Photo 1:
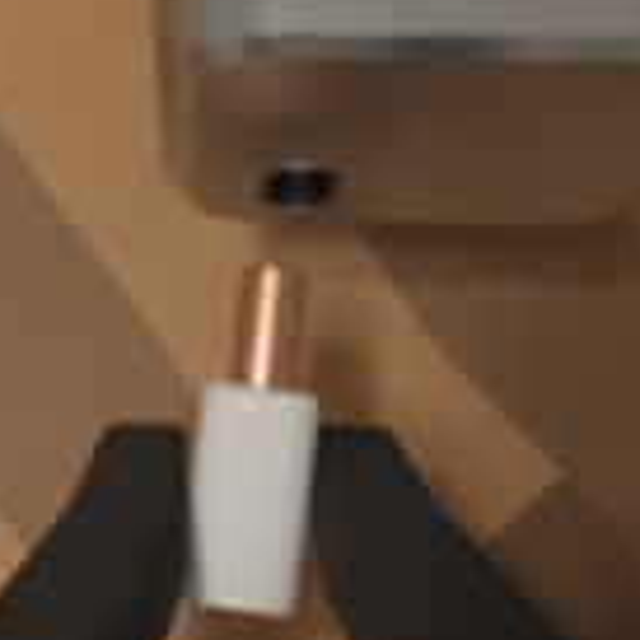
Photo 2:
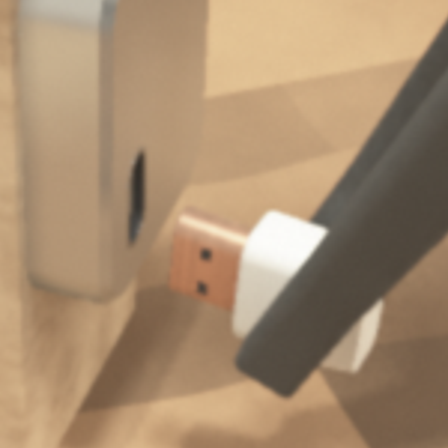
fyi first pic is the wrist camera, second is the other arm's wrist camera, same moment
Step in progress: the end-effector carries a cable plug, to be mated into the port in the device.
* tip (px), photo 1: [273, 276]
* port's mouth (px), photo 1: [299, 188]
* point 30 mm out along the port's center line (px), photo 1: [305, 523]
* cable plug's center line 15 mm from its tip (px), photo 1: [255, 438]
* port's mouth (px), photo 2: [136, 198]
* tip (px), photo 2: [179, 247]
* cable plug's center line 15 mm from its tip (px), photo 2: [275, 282]
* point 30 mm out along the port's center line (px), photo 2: [340, 242]
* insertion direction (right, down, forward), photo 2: [-0.96, -0.22, 0.20]
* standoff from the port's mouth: 7.4 mm
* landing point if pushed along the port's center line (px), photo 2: [130, 236]
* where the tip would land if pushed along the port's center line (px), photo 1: [272, 201]

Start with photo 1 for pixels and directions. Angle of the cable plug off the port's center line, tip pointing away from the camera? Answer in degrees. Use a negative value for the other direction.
-3

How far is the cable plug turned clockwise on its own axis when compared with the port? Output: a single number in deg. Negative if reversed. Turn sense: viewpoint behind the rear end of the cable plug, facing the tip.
0

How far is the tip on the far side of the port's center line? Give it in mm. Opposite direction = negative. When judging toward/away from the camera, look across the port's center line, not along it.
5.0
